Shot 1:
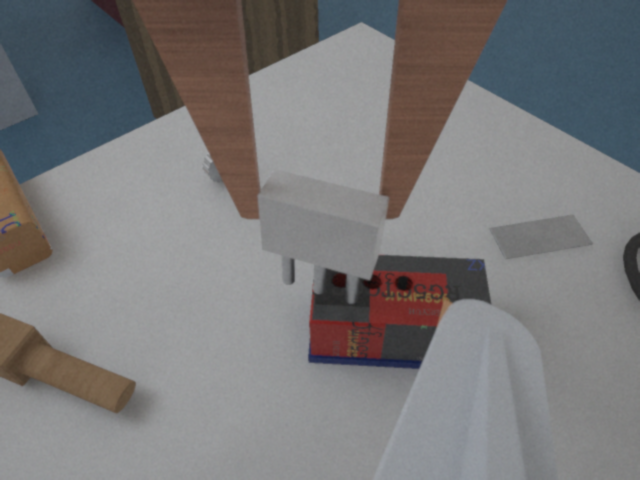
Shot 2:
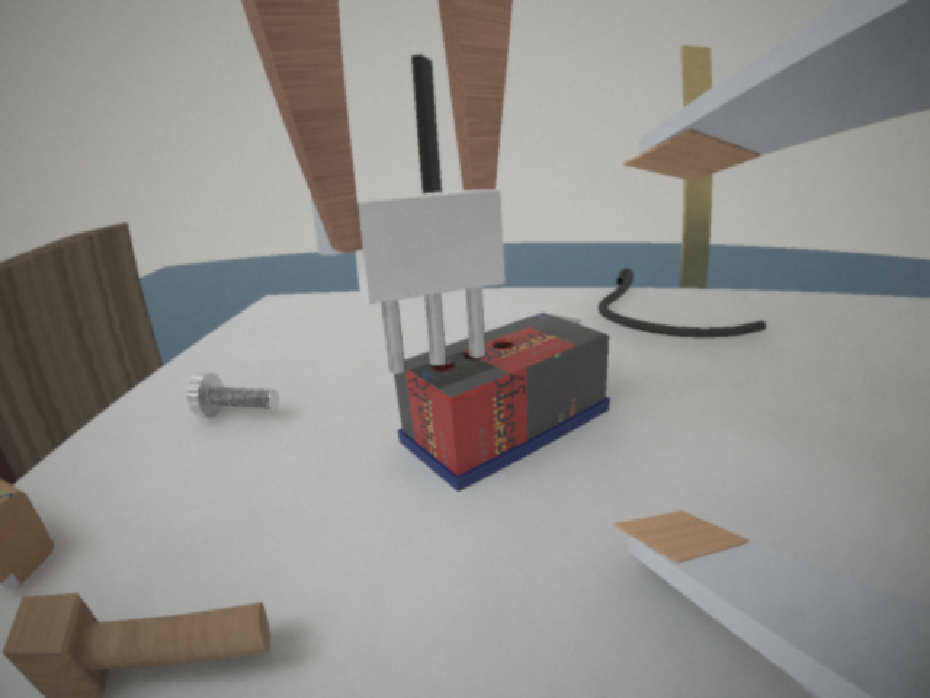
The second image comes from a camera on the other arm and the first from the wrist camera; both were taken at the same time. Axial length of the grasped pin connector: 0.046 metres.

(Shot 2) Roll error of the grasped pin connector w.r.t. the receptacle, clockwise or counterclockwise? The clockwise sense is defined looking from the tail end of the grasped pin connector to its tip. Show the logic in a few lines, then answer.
Across its tip, its midline runs from [389, 371] to [484, 353]
Matched to the receptacle, that would run from [394, 375] to [478, 349]
So it's rolled about 15° clockwise
=> clockwise
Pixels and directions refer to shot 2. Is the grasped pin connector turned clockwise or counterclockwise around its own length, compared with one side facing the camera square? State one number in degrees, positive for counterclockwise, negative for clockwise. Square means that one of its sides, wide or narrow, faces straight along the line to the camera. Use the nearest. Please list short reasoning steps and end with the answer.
Across its tip, its midline runs from [389, 371] to [484, 353]
Square to the camera, that would run from [388, 366] to [488, 357]
So it's rolled about 17° counterclockwise
=> 17
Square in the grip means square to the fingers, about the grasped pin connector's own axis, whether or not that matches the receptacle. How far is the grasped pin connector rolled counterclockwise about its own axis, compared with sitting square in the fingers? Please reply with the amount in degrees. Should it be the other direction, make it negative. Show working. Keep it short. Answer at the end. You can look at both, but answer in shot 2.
Across its tip, its midline runs from [389, 371] to [484, 353]
Square in the fingers, that would run from [396, 376] to [476, 348]
So it's rolled about 19° clockwise
=> -19
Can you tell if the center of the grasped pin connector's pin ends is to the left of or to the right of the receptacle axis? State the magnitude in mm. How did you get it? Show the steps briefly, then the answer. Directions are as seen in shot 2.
Tip at [438, 362], receptacle at [474, 354]
Gap along the axis ≈ 6.9 mm
Pushed straight in, it lands at [440, 383]
Its miss has a component of 36.3 px left
Scale that way ≈ 3.29 px/mm
Offset = 36.3 / 3.29 = 11.0 mm
=> 11.0 mm left
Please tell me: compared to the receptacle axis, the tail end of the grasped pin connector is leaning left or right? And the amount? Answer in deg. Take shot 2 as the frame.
1 deg right
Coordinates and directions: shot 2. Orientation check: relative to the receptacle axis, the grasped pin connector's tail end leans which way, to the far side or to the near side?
far side
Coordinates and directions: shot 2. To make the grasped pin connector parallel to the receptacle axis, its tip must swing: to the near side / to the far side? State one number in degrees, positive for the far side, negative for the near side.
4
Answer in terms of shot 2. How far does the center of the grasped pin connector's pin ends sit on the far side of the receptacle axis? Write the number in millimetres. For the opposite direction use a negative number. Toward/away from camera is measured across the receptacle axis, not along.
-18.8
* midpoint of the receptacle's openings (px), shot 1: [372, 280]
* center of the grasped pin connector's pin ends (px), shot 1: [319, 288]
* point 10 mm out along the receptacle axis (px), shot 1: [374, 265]
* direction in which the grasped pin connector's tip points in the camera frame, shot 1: [-0.03, 0.67, 0.74]
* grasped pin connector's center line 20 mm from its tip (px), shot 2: [432, 293]
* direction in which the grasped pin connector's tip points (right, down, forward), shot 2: [0.06, 0.94, 0.34]
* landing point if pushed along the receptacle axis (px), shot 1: [319, 299]
